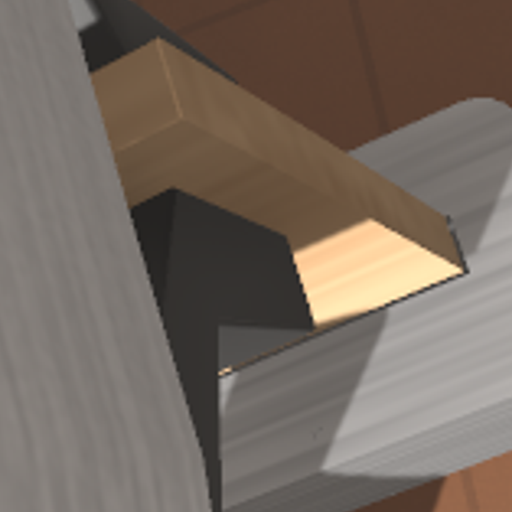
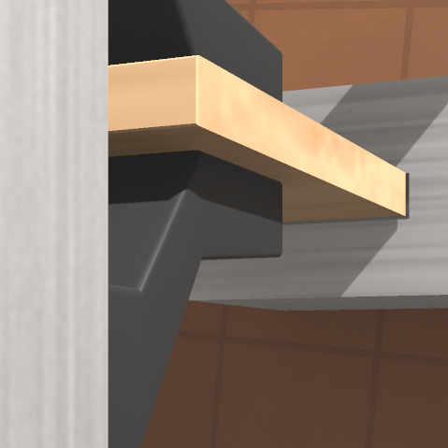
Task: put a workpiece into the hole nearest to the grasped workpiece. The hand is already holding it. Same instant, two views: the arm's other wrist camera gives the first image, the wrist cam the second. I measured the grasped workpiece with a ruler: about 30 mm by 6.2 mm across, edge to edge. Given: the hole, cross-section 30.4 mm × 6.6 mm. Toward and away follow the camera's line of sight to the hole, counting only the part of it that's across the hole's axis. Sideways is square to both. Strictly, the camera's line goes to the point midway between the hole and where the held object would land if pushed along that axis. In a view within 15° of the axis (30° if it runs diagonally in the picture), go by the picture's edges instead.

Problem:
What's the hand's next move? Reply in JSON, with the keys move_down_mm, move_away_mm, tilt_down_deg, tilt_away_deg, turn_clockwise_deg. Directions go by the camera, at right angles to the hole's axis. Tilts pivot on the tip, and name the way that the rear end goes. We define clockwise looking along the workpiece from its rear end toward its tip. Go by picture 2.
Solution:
{"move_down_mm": 0.1, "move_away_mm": 0.0, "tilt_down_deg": 0, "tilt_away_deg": 0, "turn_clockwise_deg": 0}
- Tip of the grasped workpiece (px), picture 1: [324, 298]
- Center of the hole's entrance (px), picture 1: [328, 299]
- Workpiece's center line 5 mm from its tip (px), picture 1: [305, 291]
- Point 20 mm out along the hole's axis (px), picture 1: [246, 269]
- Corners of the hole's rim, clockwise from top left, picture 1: [197, 325], [449, 215], [470, 273], [214, 381]
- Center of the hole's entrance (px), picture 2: [310, 201]
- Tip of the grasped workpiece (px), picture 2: [308, 200]
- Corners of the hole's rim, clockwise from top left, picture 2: [218, 185], [408, 172], [408, 218], [218, 228]
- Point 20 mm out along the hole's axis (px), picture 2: [250, 179]
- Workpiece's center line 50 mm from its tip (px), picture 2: [115, 128]
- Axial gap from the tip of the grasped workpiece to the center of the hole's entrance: 0.10 cm
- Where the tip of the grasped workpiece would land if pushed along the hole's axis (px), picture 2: [310, 201]
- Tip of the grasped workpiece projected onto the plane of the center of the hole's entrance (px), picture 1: [328, 300]
